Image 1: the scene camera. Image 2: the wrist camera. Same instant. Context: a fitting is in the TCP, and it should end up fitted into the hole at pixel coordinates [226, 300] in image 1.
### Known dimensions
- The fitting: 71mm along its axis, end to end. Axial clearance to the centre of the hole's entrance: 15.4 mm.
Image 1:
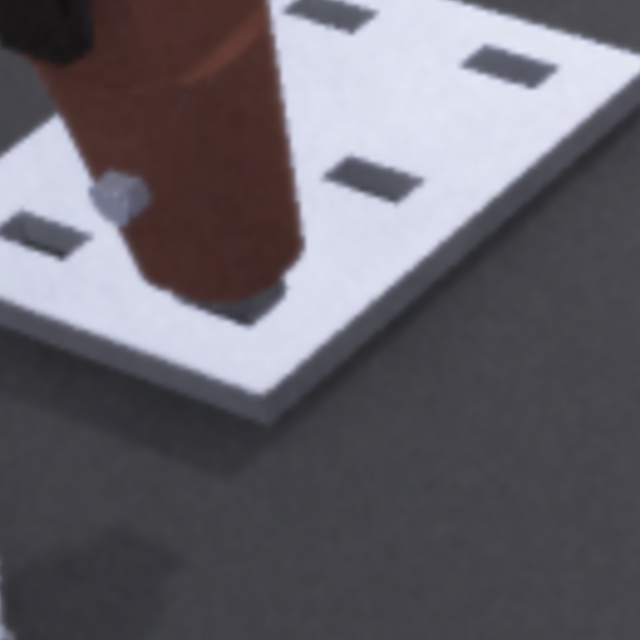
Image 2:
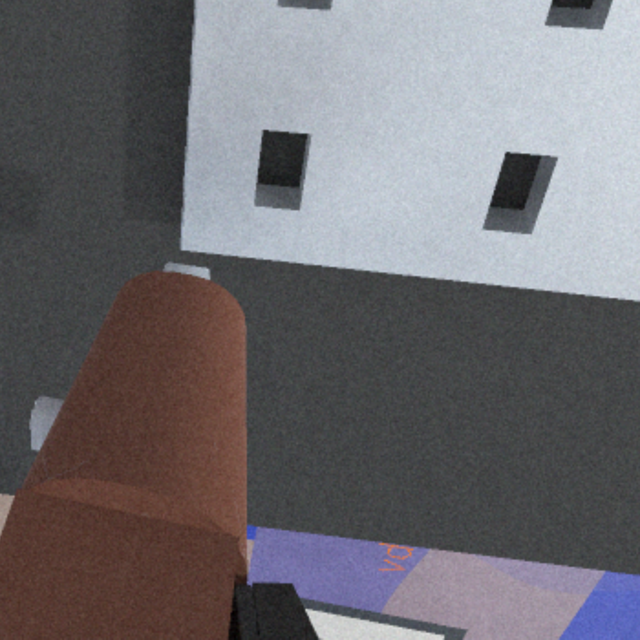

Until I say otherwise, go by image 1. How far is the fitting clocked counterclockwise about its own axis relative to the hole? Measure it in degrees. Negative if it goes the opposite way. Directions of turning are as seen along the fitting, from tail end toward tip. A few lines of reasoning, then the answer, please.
Across its tip, its midline runs from (222, 311) to (249, 286)
Matched to the hole, that would run from (222, 311) to (249, 286)
So it's rolled about 0°
Answer: 0
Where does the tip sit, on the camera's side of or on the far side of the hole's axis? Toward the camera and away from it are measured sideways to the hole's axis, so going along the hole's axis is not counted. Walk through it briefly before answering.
Image 1: tip at (235, 299), hole at (226, 300)
Image 2: tip at (186, 297), hole at (281, 171)
Let g be the gap along the axis, d the offset away from image 1's camera, and s the offset to the right in image 1
s ≈ 1.5 mm
In image 1 it looks -0.1 mm out along the axis: 0.82 g + 0.57 d = -0.1
In image 2 it looks 21.9 mm out along the axis: 0.62 g - 0.51 d + 0.6 s = 21.9
Solving: g = 15.4 mm, d = -22.4 mm
Answer: camera's side
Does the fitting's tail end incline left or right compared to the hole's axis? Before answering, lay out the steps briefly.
Tip at (235, 299)
50 mm back along its center line: (151, 34)
If it were straight, that would be at (181, 26)
The difference has a component of 31.1 px left
At about 6.84 px/mm, that's 31.1 / 6.84 = 4.5 mm
Its tail end leans asin(4.5 / 50) = 5° that way, so its tip points right
Answer: left
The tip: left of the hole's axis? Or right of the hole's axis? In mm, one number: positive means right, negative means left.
1.5
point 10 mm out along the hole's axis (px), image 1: (215, 250)
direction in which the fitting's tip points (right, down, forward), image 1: [0.17, 0.77, 0.61]
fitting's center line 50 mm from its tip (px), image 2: (126, 569)
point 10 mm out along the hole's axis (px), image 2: (281, 209)
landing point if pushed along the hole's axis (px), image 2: (193, 236)
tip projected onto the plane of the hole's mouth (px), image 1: (251, 378)
